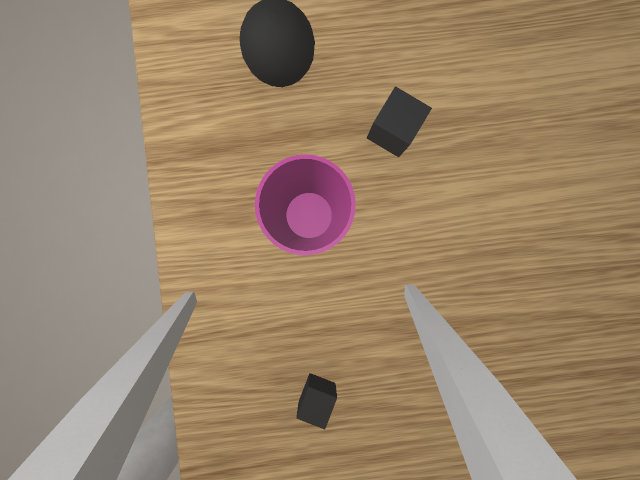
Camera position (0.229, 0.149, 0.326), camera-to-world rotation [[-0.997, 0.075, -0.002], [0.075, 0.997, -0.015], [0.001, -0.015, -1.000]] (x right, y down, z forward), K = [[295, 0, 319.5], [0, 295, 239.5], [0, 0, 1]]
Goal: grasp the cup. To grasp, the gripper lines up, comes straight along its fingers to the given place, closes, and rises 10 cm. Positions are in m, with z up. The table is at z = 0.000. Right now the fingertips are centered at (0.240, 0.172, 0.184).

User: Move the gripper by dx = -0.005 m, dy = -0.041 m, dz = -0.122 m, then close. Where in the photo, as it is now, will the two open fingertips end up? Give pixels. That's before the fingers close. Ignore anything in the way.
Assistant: (255, 225) and (367, 221)

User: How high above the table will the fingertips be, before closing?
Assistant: 0.062 m

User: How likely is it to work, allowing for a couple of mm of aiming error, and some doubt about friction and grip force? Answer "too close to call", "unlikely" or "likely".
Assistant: likely

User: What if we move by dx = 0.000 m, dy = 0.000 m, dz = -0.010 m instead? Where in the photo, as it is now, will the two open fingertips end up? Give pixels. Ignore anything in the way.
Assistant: (204, 292) and (399, 286)

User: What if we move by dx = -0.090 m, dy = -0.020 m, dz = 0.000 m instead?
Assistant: (380, 239) and (588, 232)

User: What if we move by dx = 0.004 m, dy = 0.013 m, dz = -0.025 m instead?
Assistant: (209, 311) and (386, 305)

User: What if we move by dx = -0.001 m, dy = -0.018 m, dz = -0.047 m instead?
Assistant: (226, 254) and (383, 249)
